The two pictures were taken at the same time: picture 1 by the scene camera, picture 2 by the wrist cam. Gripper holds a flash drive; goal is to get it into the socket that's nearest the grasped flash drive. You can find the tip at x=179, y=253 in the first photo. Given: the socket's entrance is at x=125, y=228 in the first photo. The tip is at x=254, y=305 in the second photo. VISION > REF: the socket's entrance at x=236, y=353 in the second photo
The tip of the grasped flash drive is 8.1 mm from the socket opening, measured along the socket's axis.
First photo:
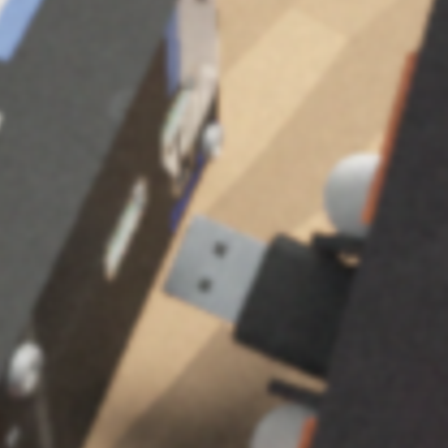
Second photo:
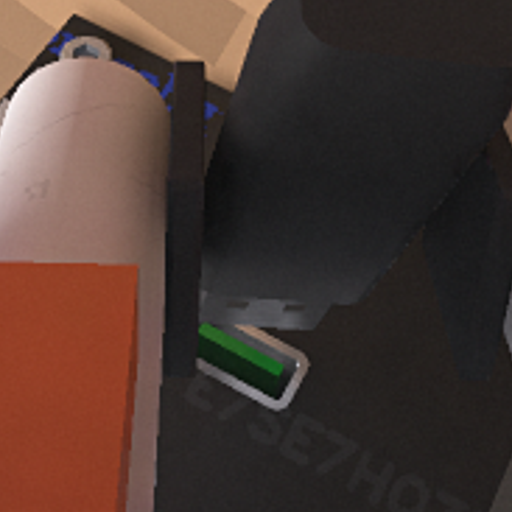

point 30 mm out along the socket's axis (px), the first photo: x=328, y=286
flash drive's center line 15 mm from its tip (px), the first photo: x=275, y=295
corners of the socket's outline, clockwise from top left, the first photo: x=140, y=183, x=142, y=203, x=110, y=273, x=108, y=253
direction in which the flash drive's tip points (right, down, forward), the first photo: [-0.90, -0.34, 0.27]
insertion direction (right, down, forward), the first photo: [-0.95, -0.23, 0.20]
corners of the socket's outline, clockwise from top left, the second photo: x=196, y=305, x=301, y=362, x=278, y=402, x=172, y=343
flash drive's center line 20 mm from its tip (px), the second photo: x=302, y=217
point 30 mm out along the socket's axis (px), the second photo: x=257, y=214
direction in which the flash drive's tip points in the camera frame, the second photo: [-0.22, 0.47, 0.85]
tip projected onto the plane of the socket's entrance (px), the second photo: x=248, y=336
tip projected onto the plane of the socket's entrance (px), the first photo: x=126, y=237
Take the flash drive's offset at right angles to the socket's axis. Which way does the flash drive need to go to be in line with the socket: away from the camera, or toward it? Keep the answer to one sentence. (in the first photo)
It needs to go toward the camera.
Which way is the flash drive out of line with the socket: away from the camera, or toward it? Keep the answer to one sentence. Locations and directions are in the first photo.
It is out of line away from the camera.
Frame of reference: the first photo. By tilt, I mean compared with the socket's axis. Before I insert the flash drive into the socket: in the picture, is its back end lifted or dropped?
Dropped
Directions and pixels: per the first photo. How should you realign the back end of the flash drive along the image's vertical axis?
Tilt it up
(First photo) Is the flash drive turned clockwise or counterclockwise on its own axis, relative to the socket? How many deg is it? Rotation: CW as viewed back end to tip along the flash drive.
29.1° counterclockwise
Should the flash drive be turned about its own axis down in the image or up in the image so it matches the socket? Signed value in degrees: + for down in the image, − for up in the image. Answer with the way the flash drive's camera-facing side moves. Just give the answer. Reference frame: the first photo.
-29.1
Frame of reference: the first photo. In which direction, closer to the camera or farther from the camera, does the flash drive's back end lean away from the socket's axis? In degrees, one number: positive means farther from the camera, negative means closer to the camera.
-2.7
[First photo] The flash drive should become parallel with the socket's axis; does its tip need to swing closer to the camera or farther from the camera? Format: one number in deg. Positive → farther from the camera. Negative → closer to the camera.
-2.7
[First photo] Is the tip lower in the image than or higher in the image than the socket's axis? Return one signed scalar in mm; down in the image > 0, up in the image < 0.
1.3
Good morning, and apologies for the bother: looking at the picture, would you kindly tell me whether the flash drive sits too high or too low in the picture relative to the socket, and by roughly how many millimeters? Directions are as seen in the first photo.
Too low, by 1.3 mm
